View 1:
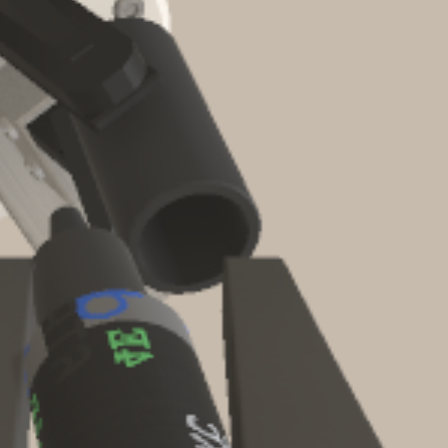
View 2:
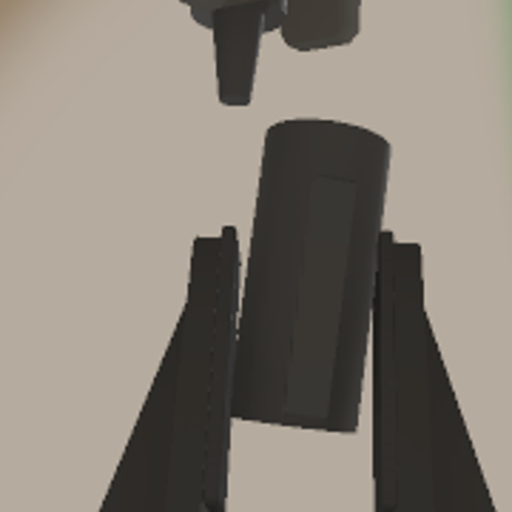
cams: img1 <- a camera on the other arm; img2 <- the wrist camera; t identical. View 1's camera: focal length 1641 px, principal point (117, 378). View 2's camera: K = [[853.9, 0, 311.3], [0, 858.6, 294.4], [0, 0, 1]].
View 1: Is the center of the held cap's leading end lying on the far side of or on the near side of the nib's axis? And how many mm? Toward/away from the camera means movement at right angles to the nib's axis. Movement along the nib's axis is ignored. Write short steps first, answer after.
View 1: leading end at (193, 240), nib at (65, 220)
View 2: leading end at (328, 140), nib at (234, 101)
Let g be the gap along the axis, d the offset away from view 1's camera, and s the offset to the right in view 1
s ≈ 12.3 mm
In view 1 it looks -6.1 mm out along the axis: 0.54 g - 0.84 d + 0.05 s = -6.1
In view 2 it looks 4.0 mm out along the axis: 0.94 g - 0.09 d + 0.32 s = 4.0
Solving: g = 0.9 mm, d = 8.6 mm
Final answer: Far side, 8.6 mm
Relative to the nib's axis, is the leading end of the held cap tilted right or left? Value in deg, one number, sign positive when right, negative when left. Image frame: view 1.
1
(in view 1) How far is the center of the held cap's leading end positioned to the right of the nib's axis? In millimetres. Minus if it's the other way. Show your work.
Leading end at (193, 240), nib at (65, 220)
Gap along the axis ≈ 0.9 mm
Pushed straight on, it lands at (195, 244)
Its miss has a component of 114.3 px right
Scale that way ≈ 9.26 px/mm
Offset = 114.3 / 9.26 = 12.3 mm
Final answer: 12.3
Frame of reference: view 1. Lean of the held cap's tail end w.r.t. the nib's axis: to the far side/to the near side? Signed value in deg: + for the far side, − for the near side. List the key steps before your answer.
Leading end at (193, 240)
20 mm back along its center line: (150, 138)
If it were straight, that would be at (157, 151)
The difference has a component of 14.5 px to the near side
At about 7.22 px/mm, that's 14.5 / 7.22 = 2.0 mm
Its tail end leans asin(2.0 / 20) = 6° that way, so its leading end points to the far side
Final answer: -6
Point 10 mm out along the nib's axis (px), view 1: (51, 173)
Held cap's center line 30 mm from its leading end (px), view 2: (296, 383)
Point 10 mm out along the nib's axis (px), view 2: (231, 189)
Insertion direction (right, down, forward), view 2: [0.03, -0.99, 0.12]
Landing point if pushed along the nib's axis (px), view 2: (328, 132)
